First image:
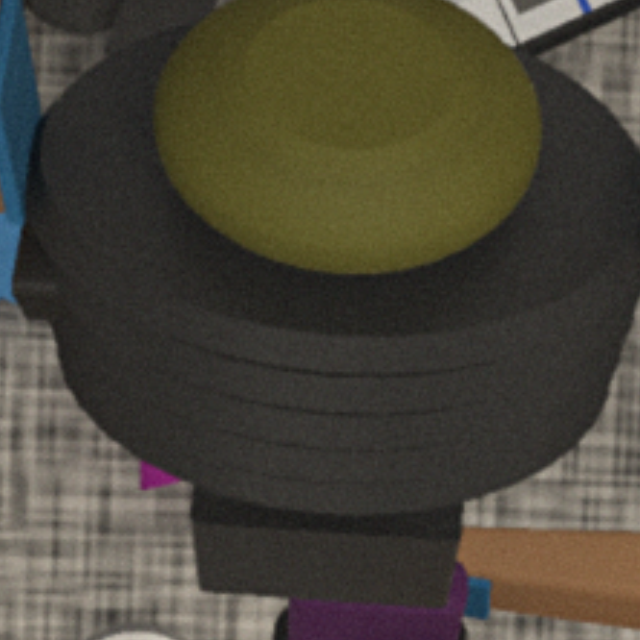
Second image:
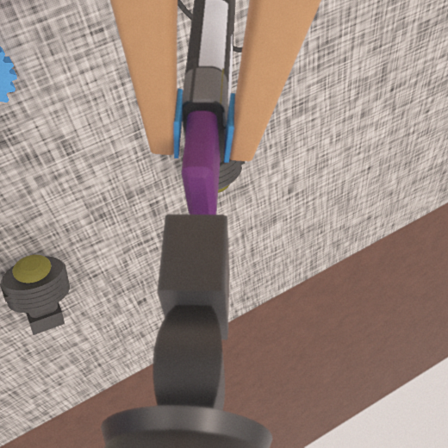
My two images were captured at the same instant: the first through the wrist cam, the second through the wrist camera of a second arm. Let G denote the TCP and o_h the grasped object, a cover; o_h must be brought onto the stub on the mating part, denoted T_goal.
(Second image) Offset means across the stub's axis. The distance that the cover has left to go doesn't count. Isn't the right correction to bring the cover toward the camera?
Yes

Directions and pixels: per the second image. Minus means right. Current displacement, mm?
-1.2 mm

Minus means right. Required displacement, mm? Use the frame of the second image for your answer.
1.2 mm

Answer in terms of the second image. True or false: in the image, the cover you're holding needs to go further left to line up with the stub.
True
